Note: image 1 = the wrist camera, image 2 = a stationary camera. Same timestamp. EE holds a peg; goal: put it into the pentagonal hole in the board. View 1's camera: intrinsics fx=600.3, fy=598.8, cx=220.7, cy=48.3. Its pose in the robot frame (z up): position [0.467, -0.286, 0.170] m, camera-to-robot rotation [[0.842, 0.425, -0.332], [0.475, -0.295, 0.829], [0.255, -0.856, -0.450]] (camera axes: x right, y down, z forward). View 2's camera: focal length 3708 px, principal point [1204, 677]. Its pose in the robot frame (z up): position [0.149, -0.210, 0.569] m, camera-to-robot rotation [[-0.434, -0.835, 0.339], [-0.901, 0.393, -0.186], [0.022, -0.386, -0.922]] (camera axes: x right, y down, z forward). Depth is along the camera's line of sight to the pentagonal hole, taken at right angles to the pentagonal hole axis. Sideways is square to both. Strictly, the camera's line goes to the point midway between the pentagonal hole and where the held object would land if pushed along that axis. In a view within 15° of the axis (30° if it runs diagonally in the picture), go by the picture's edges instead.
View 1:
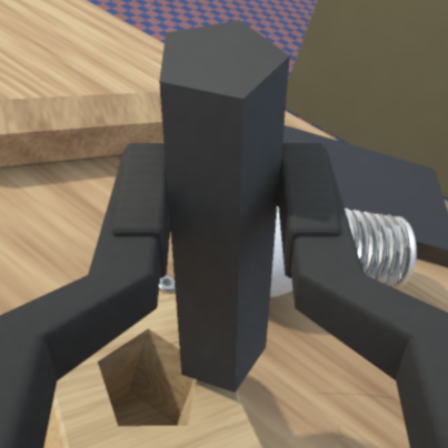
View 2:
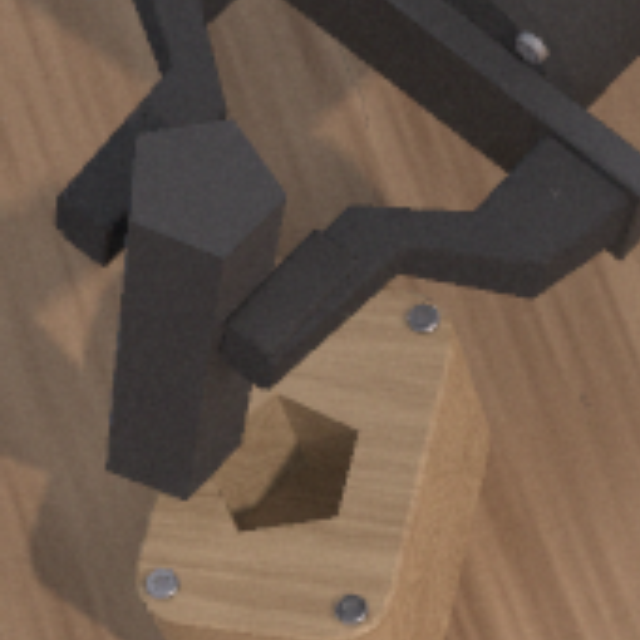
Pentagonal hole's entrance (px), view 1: [151, 378]
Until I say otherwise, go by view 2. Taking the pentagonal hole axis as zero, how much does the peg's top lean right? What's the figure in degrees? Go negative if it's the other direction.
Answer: +13
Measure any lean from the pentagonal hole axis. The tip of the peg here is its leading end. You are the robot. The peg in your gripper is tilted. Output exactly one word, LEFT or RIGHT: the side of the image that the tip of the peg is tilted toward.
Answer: LEFT
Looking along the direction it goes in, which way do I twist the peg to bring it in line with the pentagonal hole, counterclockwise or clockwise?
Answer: Twist it 26° counterclockwise.
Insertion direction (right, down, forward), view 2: [-0.02, 0.39, 0.92]
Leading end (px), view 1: [220, 347]
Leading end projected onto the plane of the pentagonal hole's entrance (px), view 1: [215, 358]
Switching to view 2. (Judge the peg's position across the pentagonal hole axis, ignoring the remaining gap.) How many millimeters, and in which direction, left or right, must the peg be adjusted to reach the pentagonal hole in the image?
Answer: 13.8 mm, right
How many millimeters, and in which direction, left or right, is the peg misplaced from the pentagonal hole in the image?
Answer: 13.8 mm, left
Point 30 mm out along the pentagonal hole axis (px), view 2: [240, 377]
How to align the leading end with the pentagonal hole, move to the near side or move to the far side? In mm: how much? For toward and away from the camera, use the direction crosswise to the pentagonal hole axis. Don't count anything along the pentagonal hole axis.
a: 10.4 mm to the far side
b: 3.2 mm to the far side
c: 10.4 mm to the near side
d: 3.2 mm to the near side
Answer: c
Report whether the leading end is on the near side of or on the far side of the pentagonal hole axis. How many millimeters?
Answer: Far side, 10.4 mm
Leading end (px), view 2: [168, 437]
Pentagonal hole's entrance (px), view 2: [282, 465]
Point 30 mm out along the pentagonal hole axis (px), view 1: [179, 292]
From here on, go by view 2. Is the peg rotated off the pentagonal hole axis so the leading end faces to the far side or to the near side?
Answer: Far side
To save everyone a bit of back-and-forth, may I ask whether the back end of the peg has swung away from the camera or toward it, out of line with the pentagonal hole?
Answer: Toward
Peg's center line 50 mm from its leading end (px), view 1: [219, 212]
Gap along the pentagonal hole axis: 4.6 mm
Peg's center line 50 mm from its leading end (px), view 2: [186, 303]
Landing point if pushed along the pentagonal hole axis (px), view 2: [175, 450]
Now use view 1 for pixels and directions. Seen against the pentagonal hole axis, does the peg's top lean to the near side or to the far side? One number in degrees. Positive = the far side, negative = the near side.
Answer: -11
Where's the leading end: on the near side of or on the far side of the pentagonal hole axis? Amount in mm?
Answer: Far side, 11.7 mm
